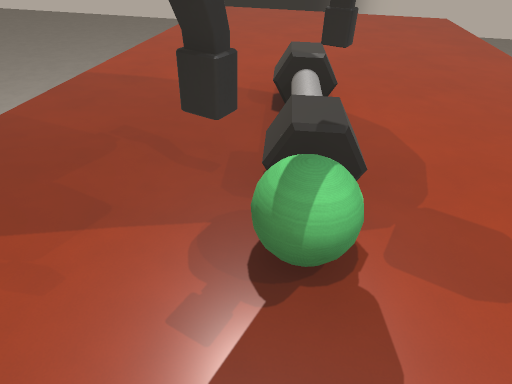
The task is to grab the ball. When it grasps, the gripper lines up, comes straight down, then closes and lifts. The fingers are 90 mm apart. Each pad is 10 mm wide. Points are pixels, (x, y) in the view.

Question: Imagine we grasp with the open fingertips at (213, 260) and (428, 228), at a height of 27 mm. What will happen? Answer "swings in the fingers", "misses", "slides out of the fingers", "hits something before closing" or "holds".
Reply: slides out of the fingers
